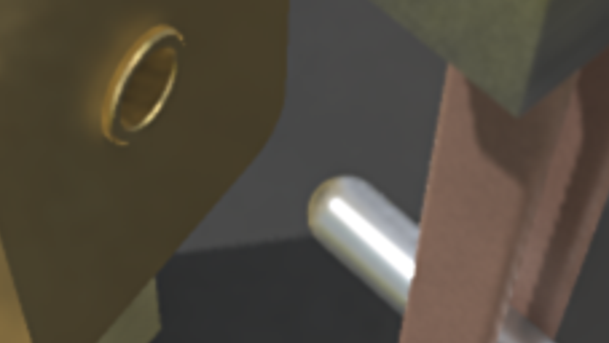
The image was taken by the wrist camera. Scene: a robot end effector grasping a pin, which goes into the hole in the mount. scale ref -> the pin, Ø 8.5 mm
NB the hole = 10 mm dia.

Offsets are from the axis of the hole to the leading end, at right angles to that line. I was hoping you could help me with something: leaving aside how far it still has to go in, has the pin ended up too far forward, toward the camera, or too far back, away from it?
back
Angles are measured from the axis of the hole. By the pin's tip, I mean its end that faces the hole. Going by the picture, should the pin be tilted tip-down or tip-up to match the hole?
tip-down
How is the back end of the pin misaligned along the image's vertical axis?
Tilted down
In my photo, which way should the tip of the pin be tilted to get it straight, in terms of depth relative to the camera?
Toward the camera
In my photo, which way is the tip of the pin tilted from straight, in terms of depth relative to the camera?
Away from the camera
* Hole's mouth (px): [149, 89]
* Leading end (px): [319, 191]
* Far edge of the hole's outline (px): [164, 98]
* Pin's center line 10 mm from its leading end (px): [381, 246]
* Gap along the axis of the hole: 23.8 mm
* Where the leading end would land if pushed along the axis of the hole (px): [154, 91]
